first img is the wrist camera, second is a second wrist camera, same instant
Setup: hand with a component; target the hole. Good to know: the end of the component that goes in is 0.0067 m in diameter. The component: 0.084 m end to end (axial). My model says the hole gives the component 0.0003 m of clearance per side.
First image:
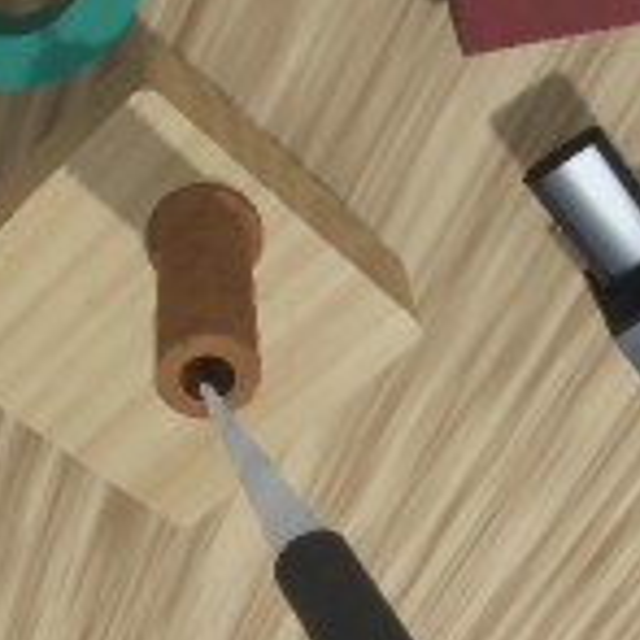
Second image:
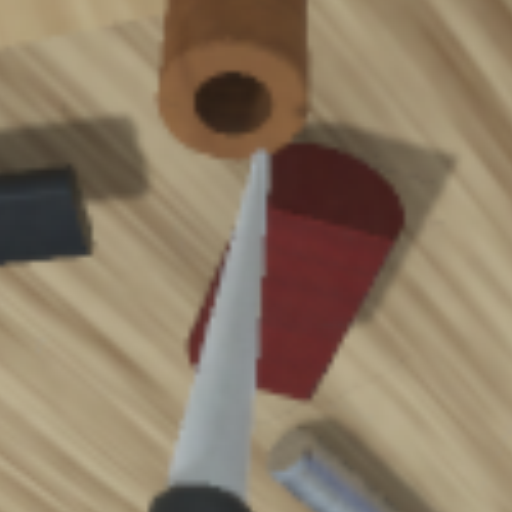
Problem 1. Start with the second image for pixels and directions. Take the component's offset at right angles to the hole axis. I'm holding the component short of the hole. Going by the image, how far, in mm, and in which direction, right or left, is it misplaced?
2.7 mm, right
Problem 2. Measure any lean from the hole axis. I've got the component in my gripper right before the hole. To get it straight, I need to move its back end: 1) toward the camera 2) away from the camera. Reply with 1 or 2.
1
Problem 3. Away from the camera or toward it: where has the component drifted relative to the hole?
Away from it
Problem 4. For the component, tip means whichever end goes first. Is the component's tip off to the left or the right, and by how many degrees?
The right, 7°
